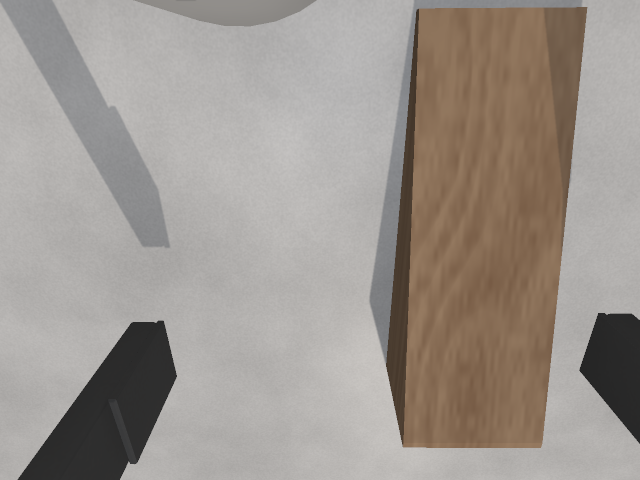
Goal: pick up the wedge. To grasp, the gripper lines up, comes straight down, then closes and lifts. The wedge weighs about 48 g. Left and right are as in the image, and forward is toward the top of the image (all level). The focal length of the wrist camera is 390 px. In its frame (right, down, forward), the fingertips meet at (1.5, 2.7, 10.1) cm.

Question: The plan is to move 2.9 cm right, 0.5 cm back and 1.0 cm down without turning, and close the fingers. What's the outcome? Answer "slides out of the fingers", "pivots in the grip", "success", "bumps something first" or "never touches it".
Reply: success
